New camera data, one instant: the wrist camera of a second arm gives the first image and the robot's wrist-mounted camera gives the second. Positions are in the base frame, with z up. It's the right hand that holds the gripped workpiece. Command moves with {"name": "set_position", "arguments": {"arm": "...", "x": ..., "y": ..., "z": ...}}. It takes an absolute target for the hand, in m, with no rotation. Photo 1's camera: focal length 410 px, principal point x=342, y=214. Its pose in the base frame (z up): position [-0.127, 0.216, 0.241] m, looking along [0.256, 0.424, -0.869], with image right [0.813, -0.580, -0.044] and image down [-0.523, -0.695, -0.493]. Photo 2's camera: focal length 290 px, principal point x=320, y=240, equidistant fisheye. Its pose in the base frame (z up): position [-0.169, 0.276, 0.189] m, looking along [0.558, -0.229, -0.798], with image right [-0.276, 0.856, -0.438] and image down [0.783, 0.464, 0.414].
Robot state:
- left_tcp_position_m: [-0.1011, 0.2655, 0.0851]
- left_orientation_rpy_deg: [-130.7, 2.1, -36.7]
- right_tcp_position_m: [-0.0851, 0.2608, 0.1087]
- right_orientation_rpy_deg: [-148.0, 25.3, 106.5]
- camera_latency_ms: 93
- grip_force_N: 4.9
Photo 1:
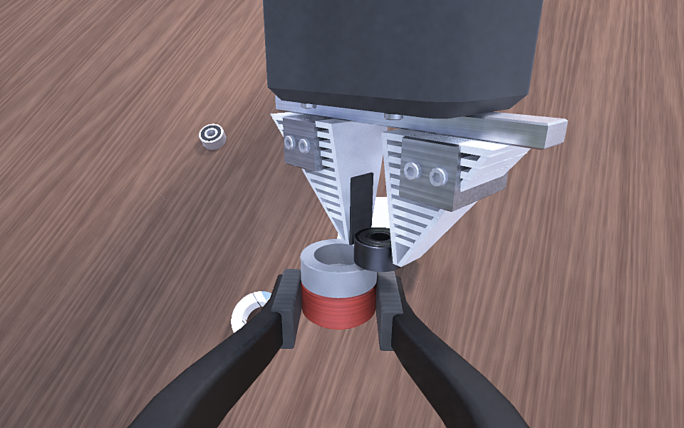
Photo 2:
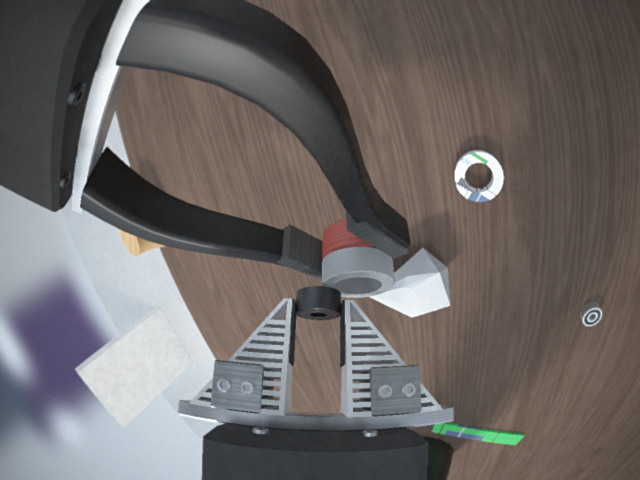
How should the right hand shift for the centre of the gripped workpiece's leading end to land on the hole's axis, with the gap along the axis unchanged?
{"name": "set_position", "arguments": {"arm": "right", "x": -0.0934, "y": 0.2741, "z": 0.1044}}
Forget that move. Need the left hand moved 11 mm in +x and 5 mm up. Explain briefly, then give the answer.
Now at [-0.1011, 0.2655, 0.0851]
Move by [0.0110, 0.0000, 0.0050]
x: -0.1011 + 0.0110 = -0.0901
y: 0.2655 + 0.0000 = 0.2655
z: 0.0851 + 0.0050 = 0.0901
Final answer: {"name": "set_position", "arguments": {"arm": "left", "x": -0.0901, "y": 0.2655, "z": 0.0901}}
